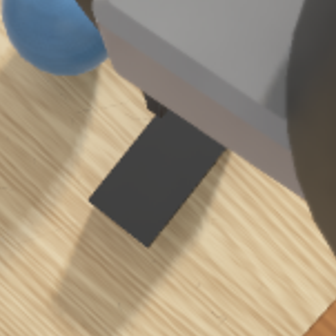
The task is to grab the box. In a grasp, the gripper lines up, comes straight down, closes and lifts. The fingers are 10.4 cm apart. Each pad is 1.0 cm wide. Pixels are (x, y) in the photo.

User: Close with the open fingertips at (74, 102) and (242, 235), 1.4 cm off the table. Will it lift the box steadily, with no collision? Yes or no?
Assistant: Yes
